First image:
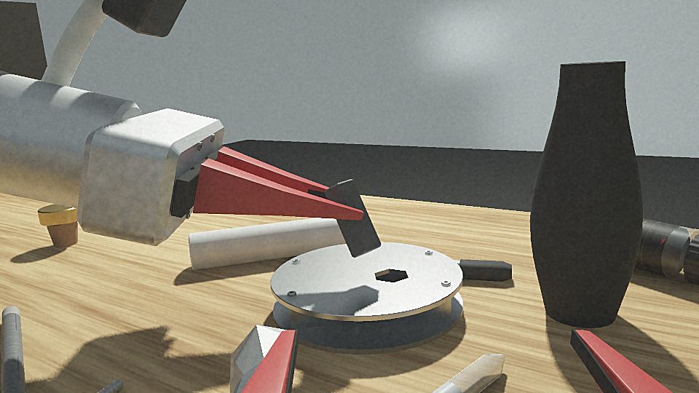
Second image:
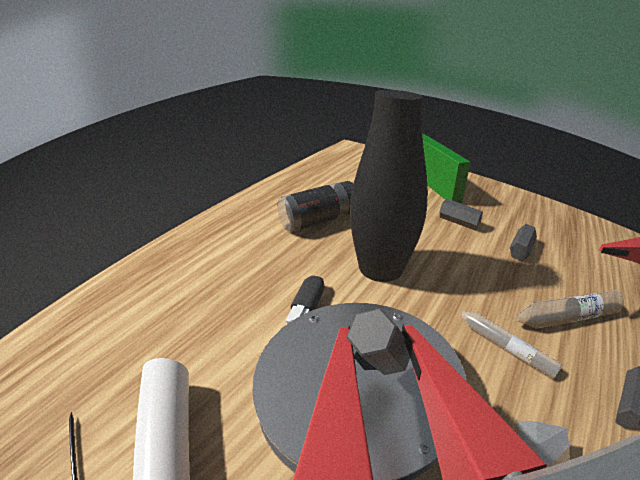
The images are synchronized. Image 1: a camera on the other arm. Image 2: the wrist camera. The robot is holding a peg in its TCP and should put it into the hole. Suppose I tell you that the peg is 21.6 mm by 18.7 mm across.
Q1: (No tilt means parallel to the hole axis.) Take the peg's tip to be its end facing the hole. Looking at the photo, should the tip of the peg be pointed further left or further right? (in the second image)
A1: It should be pointed further left.

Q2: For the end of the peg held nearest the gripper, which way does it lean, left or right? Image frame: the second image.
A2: left

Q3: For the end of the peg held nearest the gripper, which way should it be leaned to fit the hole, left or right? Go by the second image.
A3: right

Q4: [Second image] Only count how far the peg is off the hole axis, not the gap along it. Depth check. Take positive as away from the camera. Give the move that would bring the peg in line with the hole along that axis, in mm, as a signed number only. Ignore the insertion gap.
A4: +11.8

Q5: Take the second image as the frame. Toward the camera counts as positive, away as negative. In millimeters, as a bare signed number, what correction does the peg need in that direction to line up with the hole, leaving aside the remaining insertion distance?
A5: -11.8

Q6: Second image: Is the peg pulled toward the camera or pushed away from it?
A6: pulled

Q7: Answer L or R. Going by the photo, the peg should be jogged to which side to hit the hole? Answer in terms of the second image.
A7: L

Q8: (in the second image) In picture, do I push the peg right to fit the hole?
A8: No

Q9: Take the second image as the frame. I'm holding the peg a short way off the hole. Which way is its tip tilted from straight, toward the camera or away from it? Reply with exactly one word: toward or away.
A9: away

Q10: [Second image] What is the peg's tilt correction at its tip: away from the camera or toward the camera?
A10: The tip needs 26° toward the camera.

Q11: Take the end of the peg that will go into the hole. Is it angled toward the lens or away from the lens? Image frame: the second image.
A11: Away from the lens
